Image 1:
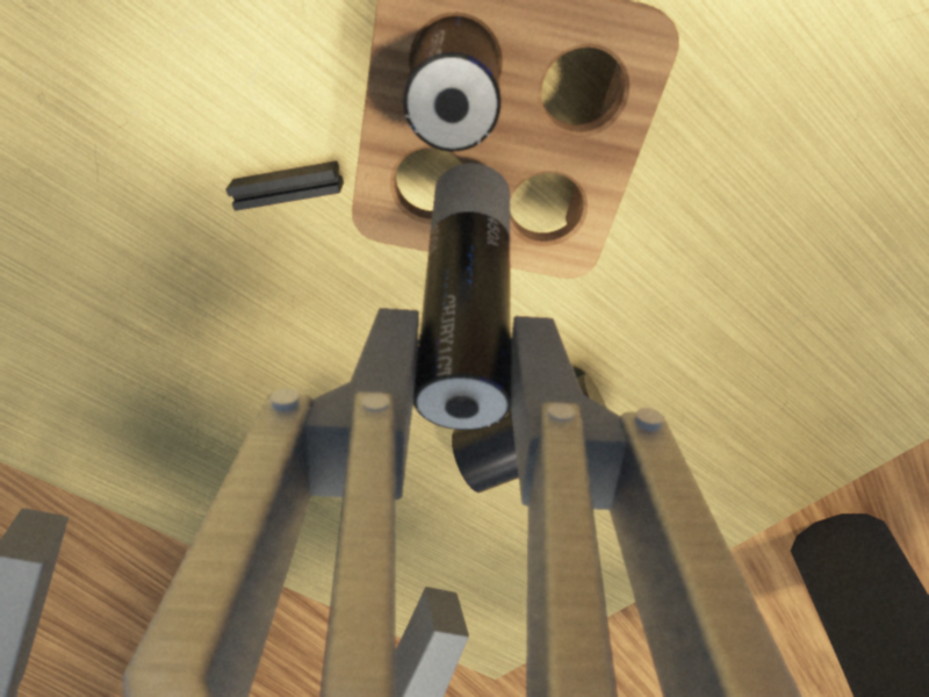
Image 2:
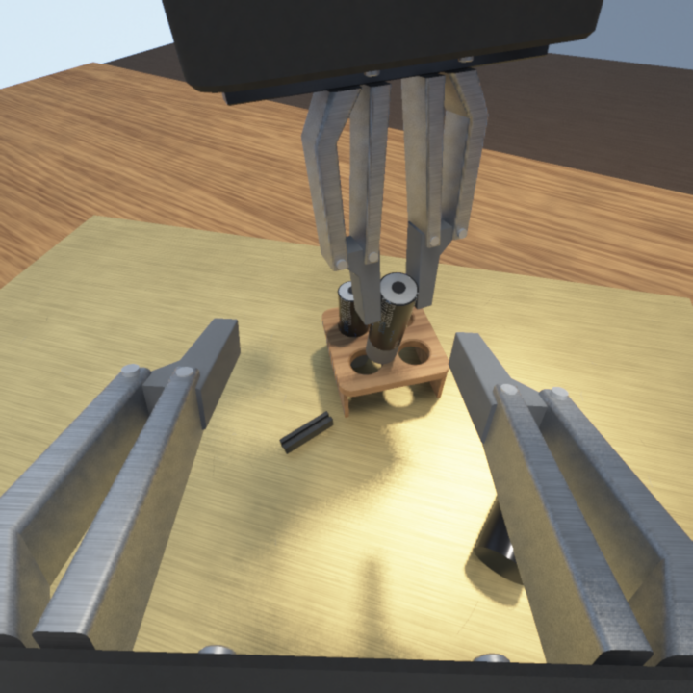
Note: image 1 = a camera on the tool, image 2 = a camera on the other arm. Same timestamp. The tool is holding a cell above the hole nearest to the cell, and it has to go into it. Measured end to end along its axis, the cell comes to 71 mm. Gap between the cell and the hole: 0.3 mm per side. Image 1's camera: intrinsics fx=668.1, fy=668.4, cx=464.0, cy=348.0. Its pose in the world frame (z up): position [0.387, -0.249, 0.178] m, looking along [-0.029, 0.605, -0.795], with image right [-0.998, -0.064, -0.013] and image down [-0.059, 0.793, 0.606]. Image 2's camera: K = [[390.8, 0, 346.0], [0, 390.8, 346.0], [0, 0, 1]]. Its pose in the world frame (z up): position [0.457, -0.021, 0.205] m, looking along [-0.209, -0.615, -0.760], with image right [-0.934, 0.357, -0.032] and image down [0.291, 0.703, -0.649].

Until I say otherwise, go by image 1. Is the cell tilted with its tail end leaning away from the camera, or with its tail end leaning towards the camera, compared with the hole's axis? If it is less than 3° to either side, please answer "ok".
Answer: away

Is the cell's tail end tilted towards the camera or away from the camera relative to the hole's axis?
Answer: away

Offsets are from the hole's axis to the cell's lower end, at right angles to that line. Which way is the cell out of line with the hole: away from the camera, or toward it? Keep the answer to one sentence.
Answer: It is out of line toward the camera.

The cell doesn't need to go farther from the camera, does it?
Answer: Yes, it does.

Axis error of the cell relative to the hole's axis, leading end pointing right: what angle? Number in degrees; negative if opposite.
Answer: 0

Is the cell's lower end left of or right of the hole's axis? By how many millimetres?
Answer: right, 11.5 mm

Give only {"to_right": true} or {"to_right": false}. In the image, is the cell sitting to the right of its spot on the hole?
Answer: {"to_right": true}
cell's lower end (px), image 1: (472, 194)
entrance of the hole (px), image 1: (431, 186)
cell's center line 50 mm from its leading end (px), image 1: (465, 332)
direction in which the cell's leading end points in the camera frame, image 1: [0.04, -0.78, 0.63]
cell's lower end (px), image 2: (381, 350)
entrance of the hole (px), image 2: (365, 361)
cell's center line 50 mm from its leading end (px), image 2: (392, 309)
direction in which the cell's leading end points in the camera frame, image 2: [-0.05, 0.46, 0.89]
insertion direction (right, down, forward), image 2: [0.03, 0.65, 0.76]
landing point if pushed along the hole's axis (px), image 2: (380, 355)
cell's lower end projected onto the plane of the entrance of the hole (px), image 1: (472, 186)

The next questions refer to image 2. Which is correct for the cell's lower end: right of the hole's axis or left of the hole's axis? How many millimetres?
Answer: right, 10.1 mm

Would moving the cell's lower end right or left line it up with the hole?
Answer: left
